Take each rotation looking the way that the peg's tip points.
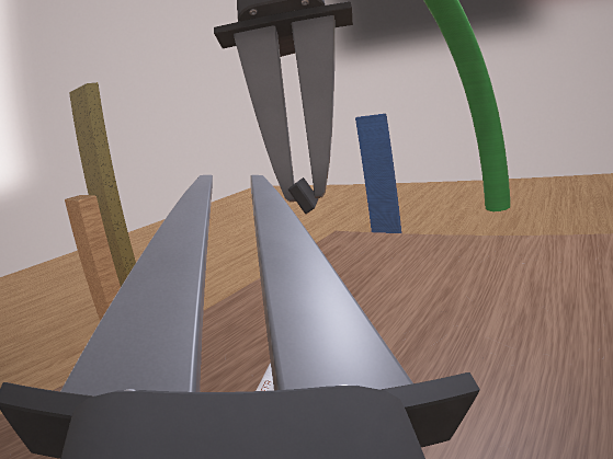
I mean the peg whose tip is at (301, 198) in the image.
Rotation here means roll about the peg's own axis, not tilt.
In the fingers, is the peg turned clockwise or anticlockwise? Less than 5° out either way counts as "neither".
Clockwise
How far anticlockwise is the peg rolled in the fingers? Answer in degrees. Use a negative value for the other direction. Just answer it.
-27
